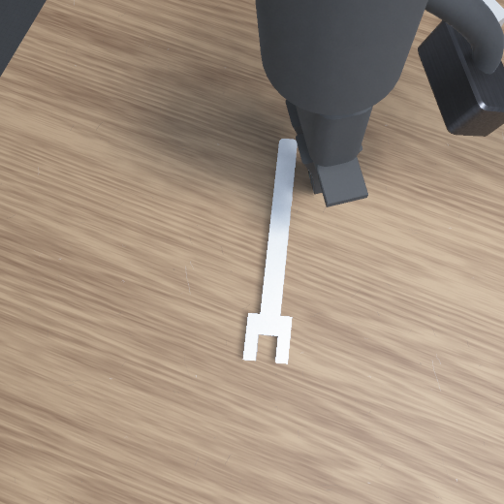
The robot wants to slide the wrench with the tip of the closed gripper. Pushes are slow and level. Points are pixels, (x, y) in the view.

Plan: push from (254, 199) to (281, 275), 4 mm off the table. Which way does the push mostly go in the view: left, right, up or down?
down

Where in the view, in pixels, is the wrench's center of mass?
(276, 255)

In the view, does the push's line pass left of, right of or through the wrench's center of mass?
Through it

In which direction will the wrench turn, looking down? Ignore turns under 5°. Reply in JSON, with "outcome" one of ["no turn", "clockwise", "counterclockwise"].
{"outcome": "no turn"}
